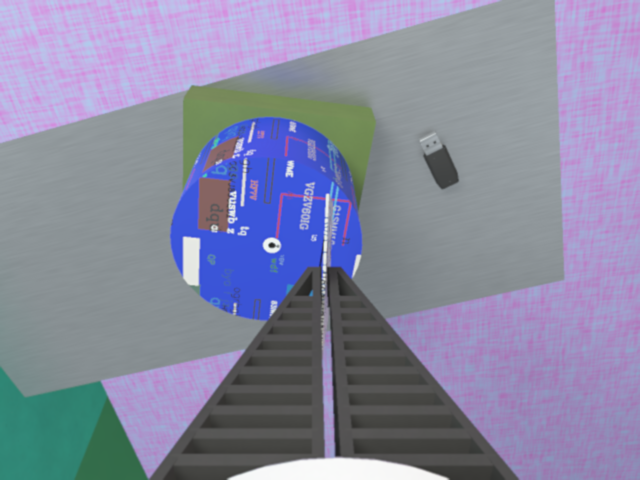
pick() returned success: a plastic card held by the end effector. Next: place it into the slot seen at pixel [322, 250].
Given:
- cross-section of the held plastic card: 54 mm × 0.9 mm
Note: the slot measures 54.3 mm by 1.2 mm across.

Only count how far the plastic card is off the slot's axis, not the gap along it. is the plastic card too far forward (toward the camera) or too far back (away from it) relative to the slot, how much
too far forward, 25 mm

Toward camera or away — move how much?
25 mm away from the camera.

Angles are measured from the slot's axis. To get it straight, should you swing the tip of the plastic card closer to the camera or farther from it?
closer

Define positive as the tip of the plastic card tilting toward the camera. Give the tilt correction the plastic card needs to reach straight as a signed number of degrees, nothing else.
29.3

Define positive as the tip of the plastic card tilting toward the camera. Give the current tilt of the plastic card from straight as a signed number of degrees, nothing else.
-29.3

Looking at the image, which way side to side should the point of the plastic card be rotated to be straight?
Left

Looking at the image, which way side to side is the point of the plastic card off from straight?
Right

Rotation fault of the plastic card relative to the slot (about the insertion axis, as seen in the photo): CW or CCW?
CCW

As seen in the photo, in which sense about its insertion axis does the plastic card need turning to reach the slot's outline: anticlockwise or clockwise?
clockwise

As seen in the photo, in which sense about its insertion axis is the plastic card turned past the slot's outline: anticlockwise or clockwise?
anticlockwise

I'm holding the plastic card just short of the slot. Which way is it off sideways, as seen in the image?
Right.

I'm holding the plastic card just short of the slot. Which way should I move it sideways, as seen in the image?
Left.
